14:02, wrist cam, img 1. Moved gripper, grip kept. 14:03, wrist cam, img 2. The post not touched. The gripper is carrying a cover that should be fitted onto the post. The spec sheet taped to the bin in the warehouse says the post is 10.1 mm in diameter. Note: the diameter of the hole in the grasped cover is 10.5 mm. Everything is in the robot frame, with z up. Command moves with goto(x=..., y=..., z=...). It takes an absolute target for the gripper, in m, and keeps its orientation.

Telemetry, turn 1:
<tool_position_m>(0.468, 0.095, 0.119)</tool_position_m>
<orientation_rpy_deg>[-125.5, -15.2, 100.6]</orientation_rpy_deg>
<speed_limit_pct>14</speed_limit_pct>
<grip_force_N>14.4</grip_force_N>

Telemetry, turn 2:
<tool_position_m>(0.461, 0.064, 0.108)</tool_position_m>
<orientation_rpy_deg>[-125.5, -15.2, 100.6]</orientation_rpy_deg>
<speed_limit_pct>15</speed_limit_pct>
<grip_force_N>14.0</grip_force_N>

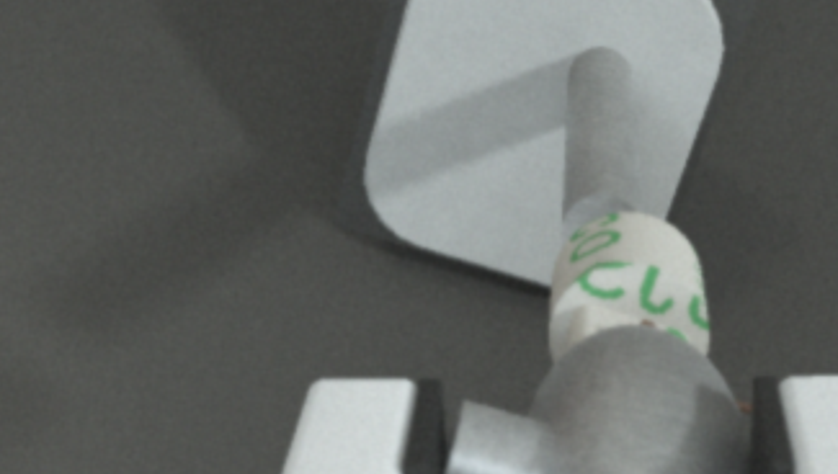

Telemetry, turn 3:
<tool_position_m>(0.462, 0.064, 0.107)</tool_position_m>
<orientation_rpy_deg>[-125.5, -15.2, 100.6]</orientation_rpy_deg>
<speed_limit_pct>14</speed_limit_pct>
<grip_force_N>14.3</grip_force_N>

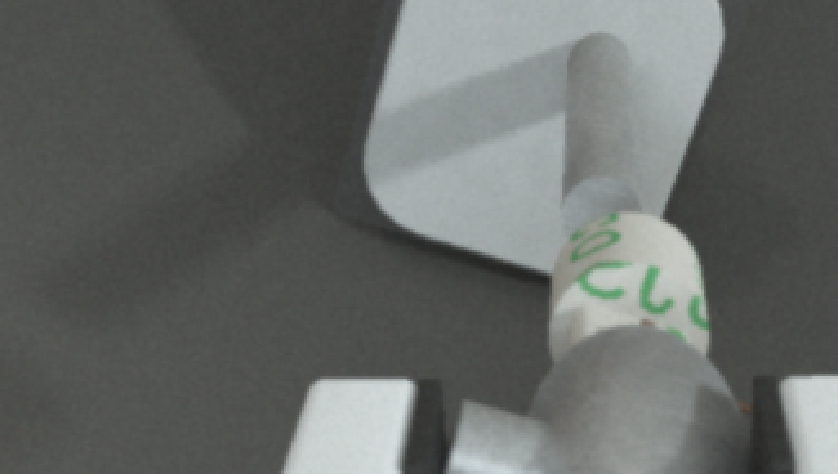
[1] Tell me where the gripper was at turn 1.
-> (0.468, 0.095, 0.119)
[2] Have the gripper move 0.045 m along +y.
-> goto(x=0.462, y=0.109, z=0.107)
